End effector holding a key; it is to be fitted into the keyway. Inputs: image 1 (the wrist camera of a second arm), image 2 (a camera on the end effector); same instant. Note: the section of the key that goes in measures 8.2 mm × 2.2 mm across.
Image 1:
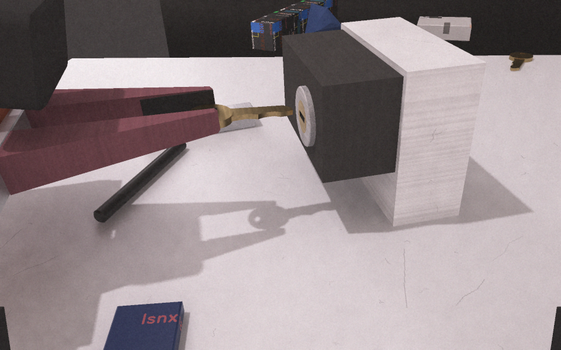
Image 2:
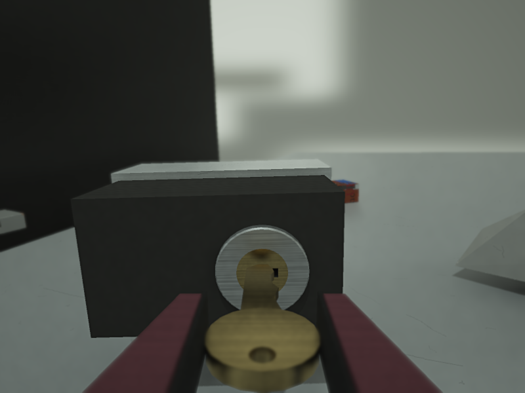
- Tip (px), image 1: [292, 111]
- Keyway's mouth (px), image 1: [302, 116]
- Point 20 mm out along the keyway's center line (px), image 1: [256, 122]
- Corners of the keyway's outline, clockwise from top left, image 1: [299, 110], [304, 118], [304, 123], [299, 115]
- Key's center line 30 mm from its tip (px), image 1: [221, 115]
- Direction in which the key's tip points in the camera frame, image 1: [0.98, -0.09, 0.18]
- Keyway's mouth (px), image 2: [262, 273]
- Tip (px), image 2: [262, 268]
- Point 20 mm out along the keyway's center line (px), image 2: [262, 312]
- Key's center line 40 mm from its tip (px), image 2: [262, 366]
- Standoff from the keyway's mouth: 4.3 mm
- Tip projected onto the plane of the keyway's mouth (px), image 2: [262, 261]
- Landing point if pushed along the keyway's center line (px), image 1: [302, 109]

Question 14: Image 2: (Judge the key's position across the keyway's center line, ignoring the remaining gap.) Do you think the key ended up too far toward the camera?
Yes

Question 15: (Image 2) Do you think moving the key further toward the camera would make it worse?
Yes

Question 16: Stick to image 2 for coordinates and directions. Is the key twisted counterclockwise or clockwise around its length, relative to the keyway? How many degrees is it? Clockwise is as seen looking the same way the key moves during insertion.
Clockwise, 1.6°

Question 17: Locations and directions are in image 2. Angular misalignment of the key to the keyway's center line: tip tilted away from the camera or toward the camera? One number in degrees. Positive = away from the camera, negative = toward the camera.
3.7

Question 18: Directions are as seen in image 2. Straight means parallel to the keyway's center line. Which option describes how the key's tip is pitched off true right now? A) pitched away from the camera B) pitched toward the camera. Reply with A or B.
A
